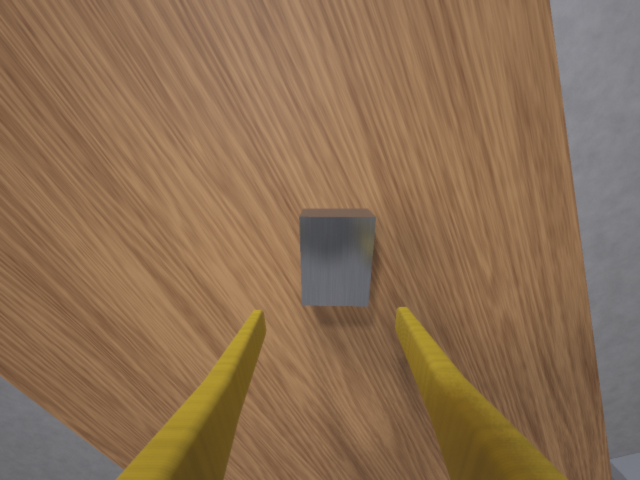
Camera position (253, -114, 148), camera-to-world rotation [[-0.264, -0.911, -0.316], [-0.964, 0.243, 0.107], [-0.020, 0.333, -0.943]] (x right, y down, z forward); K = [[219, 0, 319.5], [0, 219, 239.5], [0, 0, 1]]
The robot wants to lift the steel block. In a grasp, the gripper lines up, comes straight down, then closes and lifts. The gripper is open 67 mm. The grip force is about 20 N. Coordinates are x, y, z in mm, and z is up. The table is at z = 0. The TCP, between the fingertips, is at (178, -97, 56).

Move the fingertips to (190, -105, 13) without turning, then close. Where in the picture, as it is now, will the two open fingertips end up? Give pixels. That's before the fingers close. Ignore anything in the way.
(286, 262) and (386, 259)

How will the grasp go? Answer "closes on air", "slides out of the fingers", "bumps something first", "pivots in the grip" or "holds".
holds

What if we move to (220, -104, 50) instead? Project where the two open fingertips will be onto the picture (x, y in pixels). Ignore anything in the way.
(253, 239) and (394, 234)

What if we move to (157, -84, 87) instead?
(236, 416) and (397, 415)
